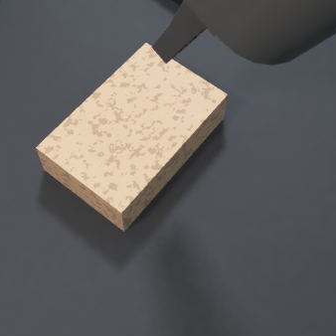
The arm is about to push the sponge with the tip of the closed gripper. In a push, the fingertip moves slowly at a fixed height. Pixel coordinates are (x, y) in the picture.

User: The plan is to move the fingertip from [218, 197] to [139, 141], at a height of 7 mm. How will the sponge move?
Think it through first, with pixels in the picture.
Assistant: In the picture, it goes mostly left.
The center of mass is at [135, 132]. Projected to the push's height, it's at [136, 137].
The push's line passes through the center of mass.
Pushing left, through the center of mass, slides it with almost no turn.
Answer: It slides along with almost no turn.
